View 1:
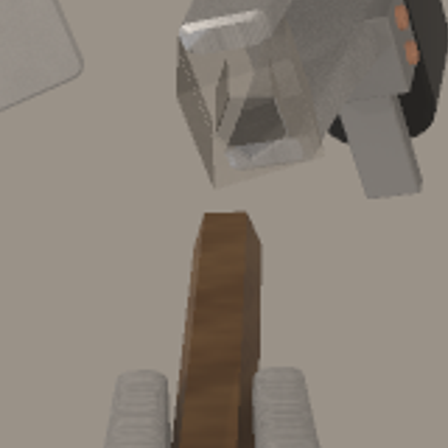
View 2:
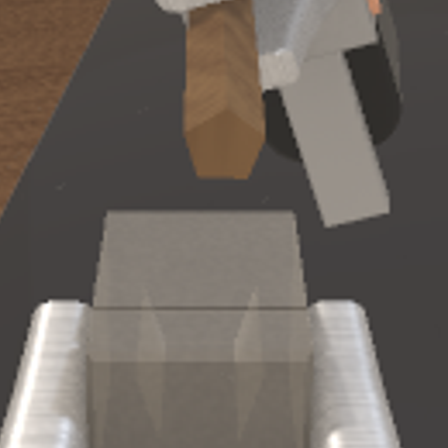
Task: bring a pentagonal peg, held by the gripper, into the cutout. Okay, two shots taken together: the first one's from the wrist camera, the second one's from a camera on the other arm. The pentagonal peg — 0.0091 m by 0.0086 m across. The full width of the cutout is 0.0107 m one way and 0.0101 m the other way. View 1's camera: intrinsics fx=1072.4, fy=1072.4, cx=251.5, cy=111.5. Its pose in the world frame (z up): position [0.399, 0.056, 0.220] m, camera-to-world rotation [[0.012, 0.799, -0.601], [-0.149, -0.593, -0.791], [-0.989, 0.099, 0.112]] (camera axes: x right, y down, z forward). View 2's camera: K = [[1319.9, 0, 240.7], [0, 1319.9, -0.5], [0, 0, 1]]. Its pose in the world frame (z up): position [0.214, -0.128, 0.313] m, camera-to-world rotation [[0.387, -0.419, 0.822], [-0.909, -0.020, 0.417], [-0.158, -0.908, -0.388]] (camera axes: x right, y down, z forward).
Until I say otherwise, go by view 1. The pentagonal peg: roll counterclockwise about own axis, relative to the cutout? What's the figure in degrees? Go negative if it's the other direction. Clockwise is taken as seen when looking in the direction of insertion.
3
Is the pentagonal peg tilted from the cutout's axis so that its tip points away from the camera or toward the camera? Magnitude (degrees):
toward, 1°
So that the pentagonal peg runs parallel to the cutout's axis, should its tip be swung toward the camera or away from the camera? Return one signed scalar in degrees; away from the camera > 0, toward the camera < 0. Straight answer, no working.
1
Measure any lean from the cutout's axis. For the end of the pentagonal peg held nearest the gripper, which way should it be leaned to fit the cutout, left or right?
right
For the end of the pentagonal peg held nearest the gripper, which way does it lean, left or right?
left
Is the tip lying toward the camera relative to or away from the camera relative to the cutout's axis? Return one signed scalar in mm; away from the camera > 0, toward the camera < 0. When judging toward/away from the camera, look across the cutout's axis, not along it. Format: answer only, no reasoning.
3.9
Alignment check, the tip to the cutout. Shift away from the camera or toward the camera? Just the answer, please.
toward
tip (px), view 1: [227, 236]
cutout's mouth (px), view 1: [251, 126]
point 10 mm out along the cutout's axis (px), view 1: [254, 159]
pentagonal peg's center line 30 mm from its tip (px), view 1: [216, 395]
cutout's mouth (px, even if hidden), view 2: [200, 298]
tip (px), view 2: [224, 146]
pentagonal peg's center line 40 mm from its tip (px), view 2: [219, 14]
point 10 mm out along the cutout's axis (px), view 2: [200, 248]
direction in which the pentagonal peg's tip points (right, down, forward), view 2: [0.03, 0.36, -0.93]
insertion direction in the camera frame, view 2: [0.03, 0.30, -0.95]
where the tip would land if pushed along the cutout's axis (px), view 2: [228, 247]
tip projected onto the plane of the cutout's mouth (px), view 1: [223, 150]
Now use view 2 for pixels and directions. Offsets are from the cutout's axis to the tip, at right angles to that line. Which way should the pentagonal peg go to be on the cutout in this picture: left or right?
left
